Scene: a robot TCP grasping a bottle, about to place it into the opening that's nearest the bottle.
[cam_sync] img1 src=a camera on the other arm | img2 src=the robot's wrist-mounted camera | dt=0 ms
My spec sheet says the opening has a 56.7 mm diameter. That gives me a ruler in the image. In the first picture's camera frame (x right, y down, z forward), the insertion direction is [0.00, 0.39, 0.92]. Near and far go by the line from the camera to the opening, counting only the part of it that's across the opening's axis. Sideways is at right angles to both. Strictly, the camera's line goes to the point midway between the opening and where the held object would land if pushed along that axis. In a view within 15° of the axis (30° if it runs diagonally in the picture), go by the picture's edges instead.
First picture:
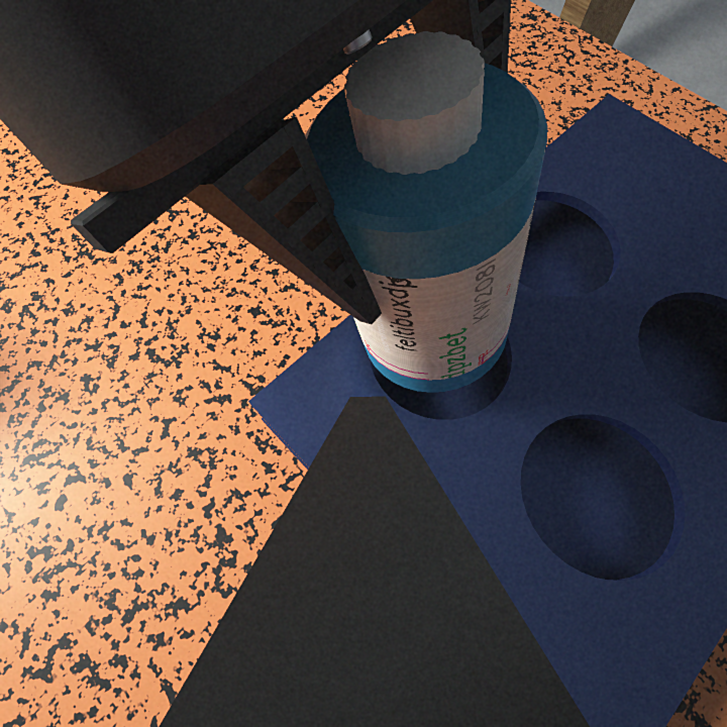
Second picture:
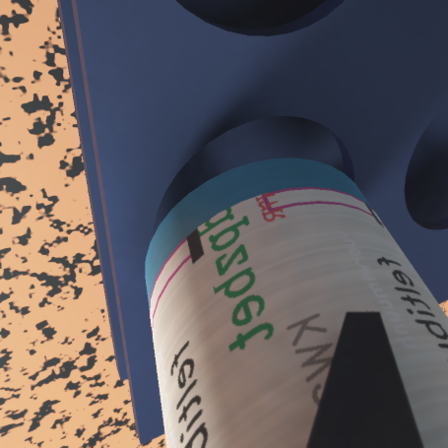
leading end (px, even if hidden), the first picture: (433, 328)
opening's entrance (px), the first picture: (440, 350)
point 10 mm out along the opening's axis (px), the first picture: (444, 339)
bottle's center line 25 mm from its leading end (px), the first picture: (430, 290)
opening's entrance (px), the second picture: (265, 215)
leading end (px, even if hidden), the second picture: (264, 246)
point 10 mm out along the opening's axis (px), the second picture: (282, 236)
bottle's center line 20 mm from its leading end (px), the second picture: (289, 310)
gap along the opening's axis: 11 mm
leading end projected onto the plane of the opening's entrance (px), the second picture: (244, 221)
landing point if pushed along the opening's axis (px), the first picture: (429, 341)
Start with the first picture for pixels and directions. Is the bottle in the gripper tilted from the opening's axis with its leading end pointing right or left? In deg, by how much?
10.9° right
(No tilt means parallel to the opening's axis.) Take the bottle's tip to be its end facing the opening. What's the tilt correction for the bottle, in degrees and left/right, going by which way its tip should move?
10.9° left
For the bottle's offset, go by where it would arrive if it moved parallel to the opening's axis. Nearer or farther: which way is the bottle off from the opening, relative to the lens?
Farther
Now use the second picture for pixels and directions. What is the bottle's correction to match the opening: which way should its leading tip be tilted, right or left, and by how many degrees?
Left, 10.9 degrees
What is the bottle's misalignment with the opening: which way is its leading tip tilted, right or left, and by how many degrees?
Right, 10.9 degrees
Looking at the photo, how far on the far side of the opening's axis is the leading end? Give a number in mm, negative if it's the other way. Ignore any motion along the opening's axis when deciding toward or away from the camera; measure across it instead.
-3
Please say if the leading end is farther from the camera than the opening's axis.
no
